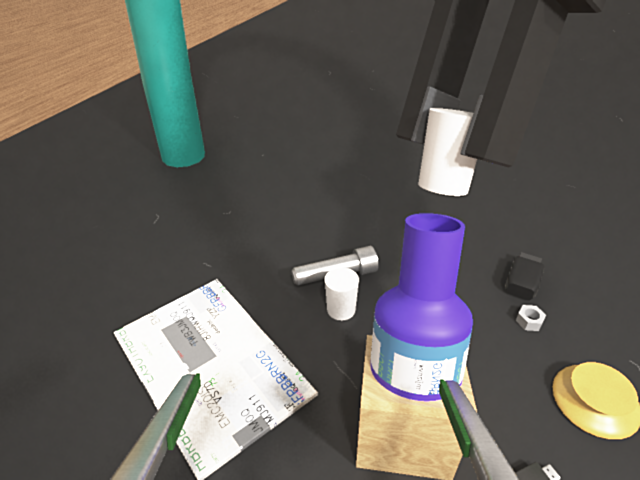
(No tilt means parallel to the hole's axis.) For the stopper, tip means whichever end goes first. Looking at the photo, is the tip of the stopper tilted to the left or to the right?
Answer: To the left.
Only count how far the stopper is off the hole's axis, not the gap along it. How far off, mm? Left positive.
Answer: -1 mm
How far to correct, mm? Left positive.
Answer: 1 mm
